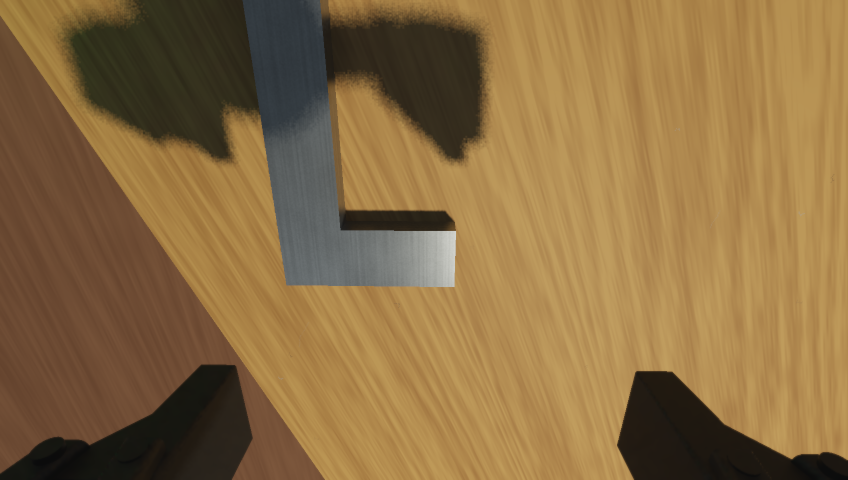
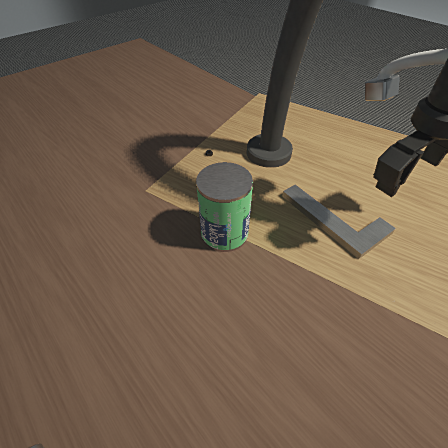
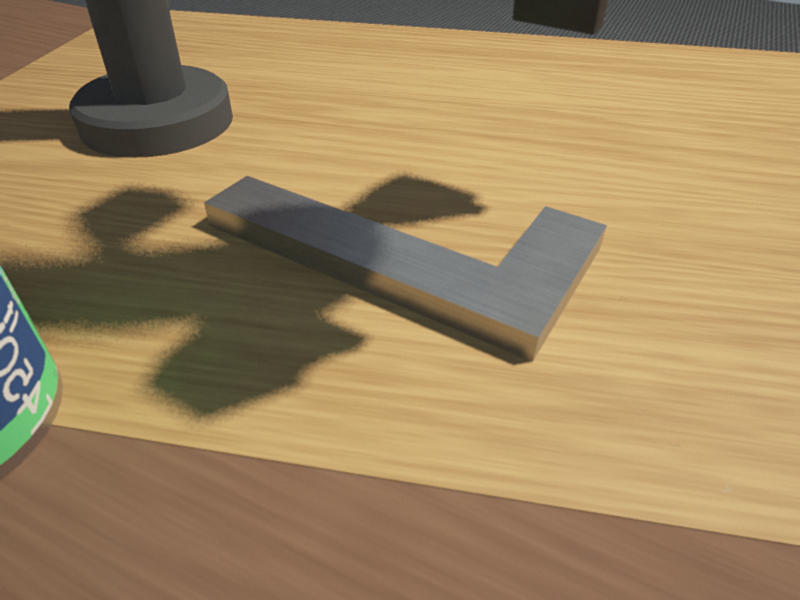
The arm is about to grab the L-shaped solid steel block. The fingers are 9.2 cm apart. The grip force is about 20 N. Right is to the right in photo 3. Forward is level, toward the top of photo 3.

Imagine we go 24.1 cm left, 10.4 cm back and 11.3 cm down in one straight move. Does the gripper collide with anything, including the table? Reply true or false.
true
